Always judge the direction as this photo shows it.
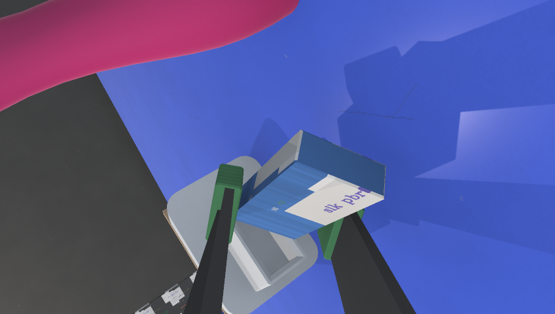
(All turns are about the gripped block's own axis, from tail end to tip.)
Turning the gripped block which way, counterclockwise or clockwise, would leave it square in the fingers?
counterclockwise
